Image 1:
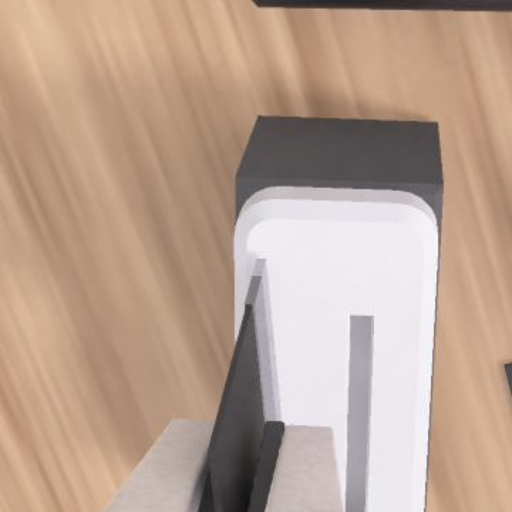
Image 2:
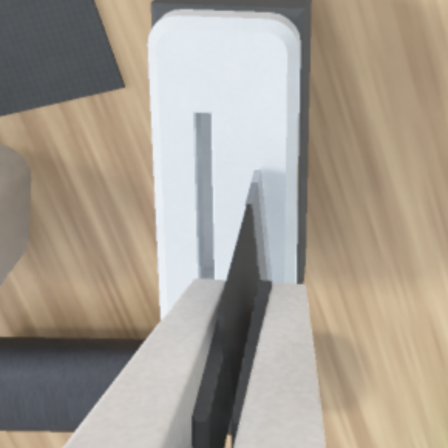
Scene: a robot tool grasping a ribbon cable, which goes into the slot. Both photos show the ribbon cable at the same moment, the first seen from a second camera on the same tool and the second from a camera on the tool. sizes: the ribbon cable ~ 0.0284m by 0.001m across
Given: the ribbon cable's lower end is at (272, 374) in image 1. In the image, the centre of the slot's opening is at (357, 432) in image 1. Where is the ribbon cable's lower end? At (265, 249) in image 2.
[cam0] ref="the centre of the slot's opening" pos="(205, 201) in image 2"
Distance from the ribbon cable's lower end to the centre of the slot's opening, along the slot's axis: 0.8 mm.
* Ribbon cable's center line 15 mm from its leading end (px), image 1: (256, 458)
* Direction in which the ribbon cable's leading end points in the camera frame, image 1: [0.00, -0.30, 0.95]
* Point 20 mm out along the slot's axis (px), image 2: (176, 279)
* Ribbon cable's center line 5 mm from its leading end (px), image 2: (262, 268)
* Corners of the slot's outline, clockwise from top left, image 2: (194, 113), (210, 114), (214, 283), (199, 282)
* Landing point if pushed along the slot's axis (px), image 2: (266, 247)
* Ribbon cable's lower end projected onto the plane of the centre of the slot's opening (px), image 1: (273, 370)
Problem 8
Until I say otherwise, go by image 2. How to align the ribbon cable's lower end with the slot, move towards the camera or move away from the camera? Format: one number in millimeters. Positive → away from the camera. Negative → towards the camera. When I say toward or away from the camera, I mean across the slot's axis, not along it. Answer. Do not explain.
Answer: -5.2
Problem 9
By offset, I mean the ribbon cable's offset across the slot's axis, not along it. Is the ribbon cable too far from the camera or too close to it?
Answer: Too far from the camera, by 5.2 mm.
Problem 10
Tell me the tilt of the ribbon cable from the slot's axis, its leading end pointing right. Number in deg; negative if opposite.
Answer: 0
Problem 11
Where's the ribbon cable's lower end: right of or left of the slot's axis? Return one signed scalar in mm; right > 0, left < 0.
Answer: 11.1
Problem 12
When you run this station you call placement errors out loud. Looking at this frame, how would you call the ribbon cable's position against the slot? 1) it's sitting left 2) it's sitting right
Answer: 2
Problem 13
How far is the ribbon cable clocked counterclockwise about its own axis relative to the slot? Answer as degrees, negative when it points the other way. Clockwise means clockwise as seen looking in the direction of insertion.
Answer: 5
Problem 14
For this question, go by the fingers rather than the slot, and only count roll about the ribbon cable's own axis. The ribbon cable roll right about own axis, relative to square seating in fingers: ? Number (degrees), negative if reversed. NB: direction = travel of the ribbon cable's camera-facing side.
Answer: -6
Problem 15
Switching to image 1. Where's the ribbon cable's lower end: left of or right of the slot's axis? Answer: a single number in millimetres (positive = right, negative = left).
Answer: -10.3
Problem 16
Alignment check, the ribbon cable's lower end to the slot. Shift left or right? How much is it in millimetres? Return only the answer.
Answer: 10.3 mm right
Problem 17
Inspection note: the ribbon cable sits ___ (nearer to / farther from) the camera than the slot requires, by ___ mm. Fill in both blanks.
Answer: Nearer to, 6.8 mm
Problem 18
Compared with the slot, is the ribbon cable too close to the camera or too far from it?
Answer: Too close
